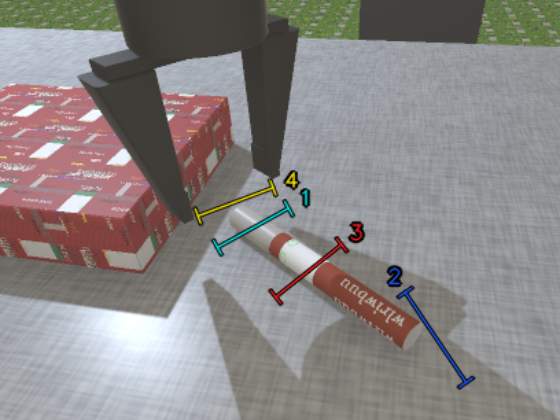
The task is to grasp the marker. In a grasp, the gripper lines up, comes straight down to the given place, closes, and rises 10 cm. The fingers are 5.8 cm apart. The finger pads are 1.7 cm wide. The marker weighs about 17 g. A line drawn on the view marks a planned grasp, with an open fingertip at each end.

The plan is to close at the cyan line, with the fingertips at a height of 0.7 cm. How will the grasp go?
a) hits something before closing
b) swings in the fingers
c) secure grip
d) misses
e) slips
c
